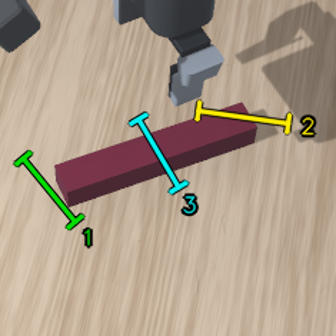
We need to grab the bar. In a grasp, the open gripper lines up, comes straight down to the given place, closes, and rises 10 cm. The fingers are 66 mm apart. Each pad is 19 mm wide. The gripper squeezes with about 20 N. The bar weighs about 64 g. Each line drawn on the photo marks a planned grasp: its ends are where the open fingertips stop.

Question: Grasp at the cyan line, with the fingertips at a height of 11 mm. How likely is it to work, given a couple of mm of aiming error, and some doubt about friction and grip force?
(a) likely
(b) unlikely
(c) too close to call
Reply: a
